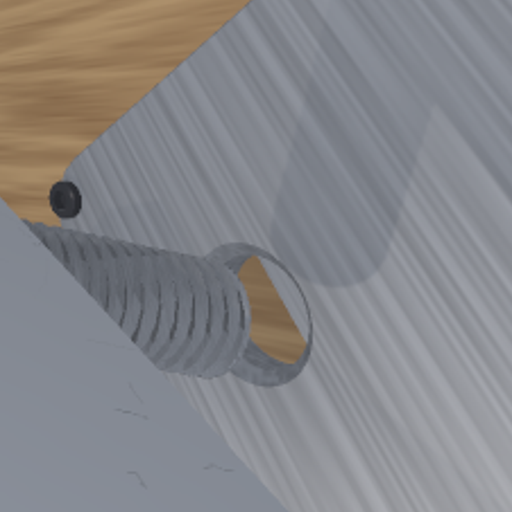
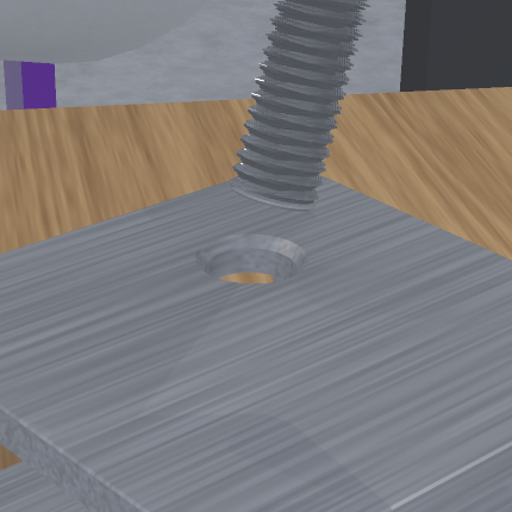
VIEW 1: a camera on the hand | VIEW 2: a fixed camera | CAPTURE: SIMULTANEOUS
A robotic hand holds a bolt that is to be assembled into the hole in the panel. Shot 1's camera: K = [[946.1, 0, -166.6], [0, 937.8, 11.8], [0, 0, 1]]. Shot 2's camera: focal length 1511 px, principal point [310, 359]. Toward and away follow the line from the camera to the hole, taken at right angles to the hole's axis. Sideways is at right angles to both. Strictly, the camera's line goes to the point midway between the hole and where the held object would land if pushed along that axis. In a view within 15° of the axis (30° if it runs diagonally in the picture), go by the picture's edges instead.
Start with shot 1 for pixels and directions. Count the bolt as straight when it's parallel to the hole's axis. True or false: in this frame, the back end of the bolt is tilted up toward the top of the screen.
True
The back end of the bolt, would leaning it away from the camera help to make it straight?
No
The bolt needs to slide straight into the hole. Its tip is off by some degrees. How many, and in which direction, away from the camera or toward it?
3 degrees, toward the camera.
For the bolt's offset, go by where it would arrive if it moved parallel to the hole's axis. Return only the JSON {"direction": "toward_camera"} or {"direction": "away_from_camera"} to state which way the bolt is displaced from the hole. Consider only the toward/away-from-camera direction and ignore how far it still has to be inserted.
{"direction": "toward_camera"}
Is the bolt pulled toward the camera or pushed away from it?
pulled
